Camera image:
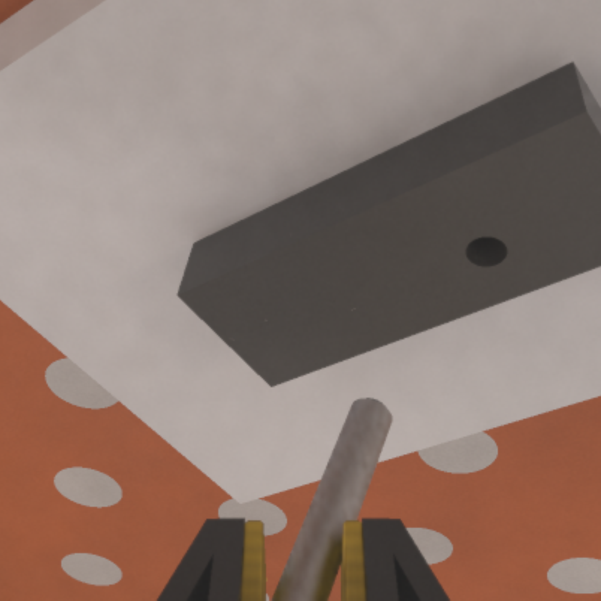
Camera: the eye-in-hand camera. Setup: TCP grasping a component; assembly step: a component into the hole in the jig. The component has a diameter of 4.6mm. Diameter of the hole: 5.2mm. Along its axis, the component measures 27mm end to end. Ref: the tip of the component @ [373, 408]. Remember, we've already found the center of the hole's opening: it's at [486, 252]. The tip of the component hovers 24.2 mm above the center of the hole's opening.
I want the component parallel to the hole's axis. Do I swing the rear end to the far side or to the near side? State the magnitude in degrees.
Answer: far side, 2°
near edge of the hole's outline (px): [487, 236]
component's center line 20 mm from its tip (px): [307, 581]
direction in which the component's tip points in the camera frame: [0.36, -0.55, 0.75]
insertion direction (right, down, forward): [0.11, -0.59, 0.80]
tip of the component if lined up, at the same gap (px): [499, 410]
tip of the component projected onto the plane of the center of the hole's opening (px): [382, 253]
